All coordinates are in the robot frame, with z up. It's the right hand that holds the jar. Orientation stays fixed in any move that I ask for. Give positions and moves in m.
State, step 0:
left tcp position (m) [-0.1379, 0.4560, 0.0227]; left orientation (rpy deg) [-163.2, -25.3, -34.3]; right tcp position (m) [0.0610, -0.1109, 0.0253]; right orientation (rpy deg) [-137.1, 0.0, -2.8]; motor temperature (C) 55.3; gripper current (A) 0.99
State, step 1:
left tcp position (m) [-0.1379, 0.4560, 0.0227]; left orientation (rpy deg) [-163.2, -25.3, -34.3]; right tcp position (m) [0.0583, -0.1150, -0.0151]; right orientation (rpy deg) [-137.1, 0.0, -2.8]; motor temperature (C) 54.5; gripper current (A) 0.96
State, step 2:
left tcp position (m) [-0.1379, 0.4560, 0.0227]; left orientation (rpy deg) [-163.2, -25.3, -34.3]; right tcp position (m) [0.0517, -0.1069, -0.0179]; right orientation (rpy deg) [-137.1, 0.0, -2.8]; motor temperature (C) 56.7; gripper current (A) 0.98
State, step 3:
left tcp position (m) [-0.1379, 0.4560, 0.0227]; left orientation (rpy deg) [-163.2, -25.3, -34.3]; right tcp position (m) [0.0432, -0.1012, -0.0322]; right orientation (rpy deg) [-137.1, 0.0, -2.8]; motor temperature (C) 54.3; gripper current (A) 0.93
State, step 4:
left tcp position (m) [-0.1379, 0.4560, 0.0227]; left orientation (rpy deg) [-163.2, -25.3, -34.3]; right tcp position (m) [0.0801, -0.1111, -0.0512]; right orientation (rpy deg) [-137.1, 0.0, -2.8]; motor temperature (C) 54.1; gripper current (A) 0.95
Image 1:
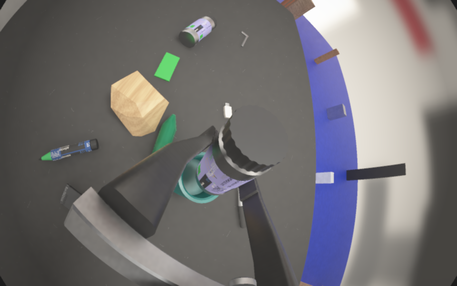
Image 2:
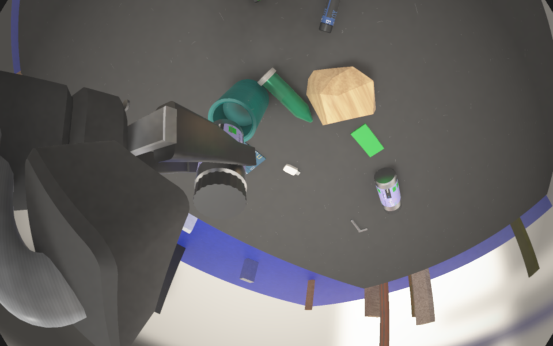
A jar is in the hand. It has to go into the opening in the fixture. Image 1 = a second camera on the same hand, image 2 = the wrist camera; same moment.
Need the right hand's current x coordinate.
0.0801 m
